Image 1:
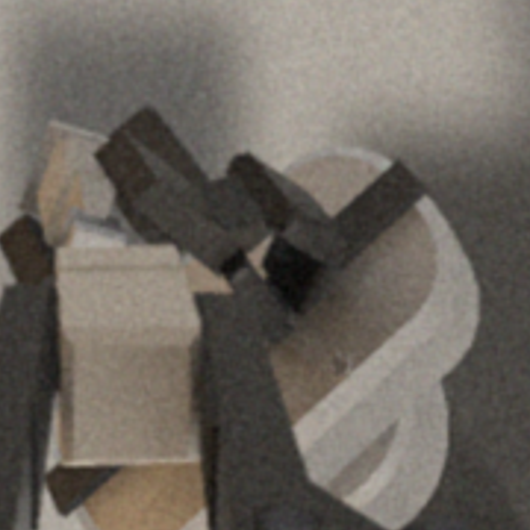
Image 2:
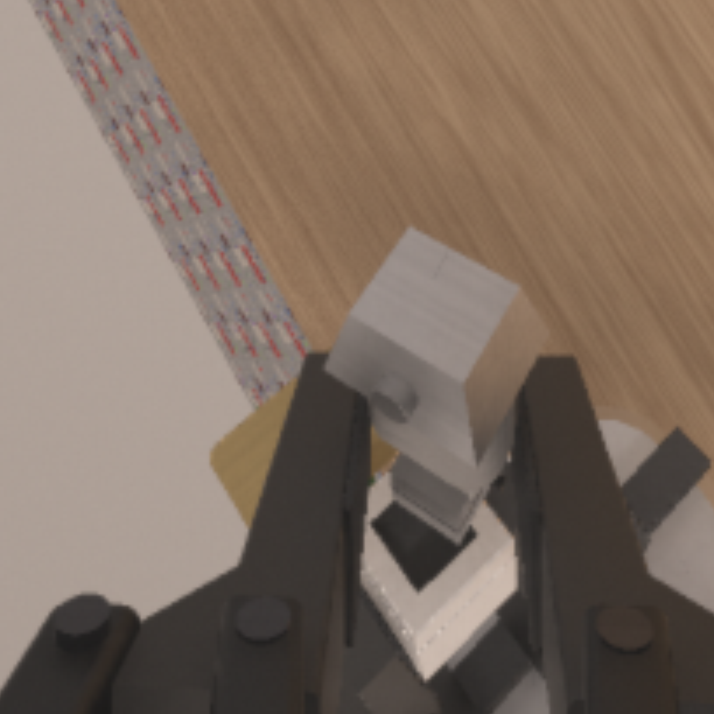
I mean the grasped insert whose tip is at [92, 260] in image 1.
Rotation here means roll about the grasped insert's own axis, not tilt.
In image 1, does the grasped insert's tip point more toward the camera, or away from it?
Toward
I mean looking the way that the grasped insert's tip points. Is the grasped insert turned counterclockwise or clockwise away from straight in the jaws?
Clockwise
